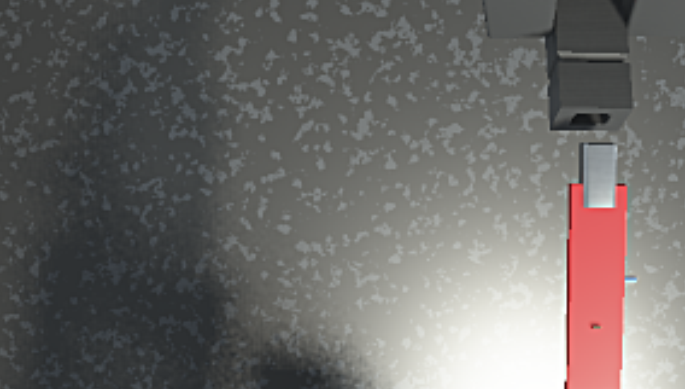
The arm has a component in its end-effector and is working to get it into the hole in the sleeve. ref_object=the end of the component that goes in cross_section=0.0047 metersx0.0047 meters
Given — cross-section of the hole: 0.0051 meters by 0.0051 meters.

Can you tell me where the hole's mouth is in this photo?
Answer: (590, 119)

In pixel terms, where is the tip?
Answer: (598, 143)

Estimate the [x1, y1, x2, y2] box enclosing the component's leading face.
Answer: [578, 142, 618, 144]

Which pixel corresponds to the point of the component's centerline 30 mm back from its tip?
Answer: (593, 355)

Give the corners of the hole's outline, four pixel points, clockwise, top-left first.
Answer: (575, 113), (612, 114), (604, 125), (569, 125)

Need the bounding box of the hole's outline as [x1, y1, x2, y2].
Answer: [569, 113, 612, 125]

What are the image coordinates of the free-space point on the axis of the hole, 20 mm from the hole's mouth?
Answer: (598, 260)

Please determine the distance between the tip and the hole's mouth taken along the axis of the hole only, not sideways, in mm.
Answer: 3.7 mm

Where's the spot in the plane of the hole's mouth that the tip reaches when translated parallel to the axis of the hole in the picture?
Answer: (596, 118)

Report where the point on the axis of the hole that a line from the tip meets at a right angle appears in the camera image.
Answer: (591, 145)

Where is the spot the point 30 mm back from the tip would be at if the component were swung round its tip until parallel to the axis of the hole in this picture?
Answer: (609, 361)

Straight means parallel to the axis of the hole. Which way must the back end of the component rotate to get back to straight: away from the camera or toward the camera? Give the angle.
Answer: Toward the camera, 21°

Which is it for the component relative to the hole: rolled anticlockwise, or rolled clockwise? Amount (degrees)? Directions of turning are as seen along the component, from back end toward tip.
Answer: Hard to tell from this view: probably between 24° clockwise and 9° anticlockwise. I'd look again from closer, or from another side.

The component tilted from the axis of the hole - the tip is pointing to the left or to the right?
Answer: right

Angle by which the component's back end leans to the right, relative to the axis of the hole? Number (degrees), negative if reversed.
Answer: -4

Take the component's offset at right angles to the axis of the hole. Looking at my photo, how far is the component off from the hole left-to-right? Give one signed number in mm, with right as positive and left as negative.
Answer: +0.9 mm

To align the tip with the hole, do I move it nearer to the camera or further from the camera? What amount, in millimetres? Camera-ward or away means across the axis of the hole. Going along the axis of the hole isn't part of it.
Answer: further, 0.6 mm

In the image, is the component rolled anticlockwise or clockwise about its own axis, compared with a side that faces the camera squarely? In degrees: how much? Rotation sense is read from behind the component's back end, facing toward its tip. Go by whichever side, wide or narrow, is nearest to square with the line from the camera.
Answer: Hard to tell from this view: probably between 34° clockwise and 1° clockwise. I'd look again from closer, or from another side.
